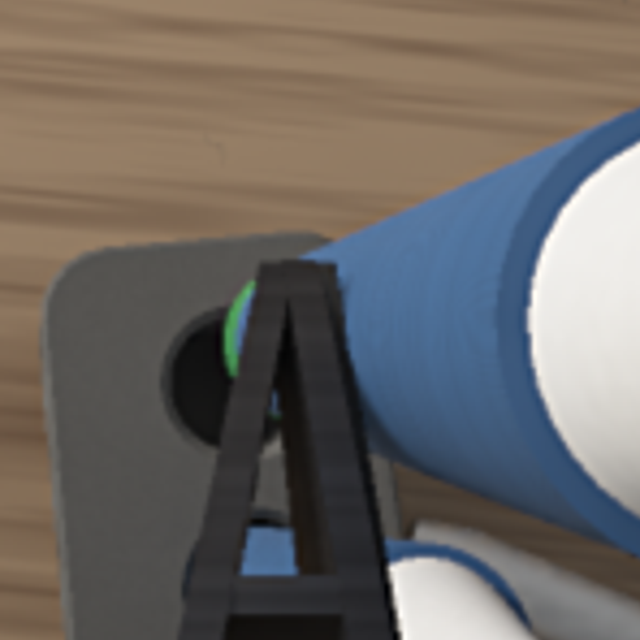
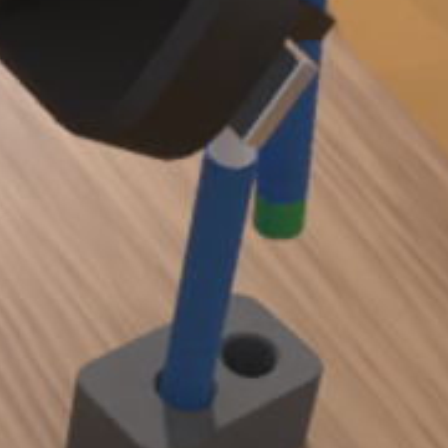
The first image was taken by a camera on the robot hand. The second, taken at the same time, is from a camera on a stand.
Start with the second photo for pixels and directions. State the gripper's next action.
Swing the gripped marker's rear end 5° right, pivoting on its leading end. Then guide it straight in.
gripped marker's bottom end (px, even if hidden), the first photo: (301, 342)
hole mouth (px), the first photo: (238, 383)
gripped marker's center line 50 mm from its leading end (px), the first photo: (407, 340)
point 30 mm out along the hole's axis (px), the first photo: (276, 361)
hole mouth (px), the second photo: (249, 354)
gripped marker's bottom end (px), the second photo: (278, 225)
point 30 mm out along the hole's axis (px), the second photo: (267, 270)
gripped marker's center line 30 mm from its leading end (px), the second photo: (286, 133)
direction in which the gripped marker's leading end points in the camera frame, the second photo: [0.04, 0.74, 0.67]
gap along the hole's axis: 45.0 mm
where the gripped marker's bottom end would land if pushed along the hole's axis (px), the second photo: (250, 354)
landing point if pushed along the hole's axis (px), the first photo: (237, 380)
